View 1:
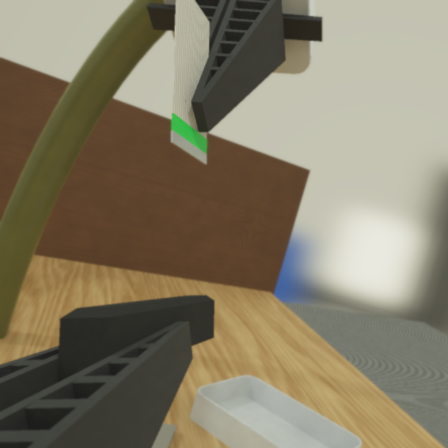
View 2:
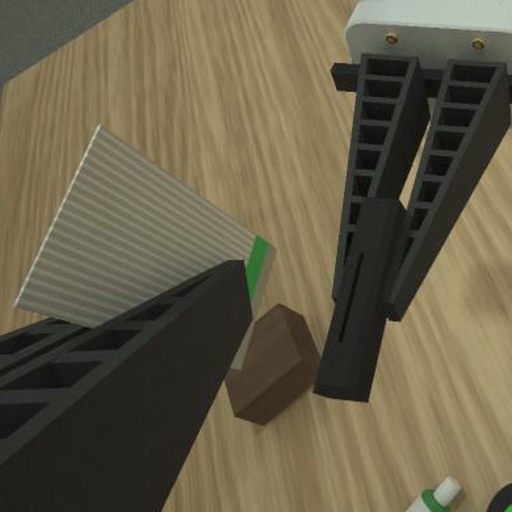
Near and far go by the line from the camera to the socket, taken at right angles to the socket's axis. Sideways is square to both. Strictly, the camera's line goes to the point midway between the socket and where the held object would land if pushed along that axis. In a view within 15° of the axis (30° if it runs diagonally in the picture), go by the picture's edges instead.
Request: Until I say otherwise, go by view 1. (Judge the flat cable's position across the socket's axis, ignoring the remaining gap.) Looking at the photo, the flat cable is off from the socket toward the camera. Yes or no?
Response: No
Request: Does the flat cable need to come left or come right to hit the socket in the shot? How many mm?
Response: Left, 7.1 mm
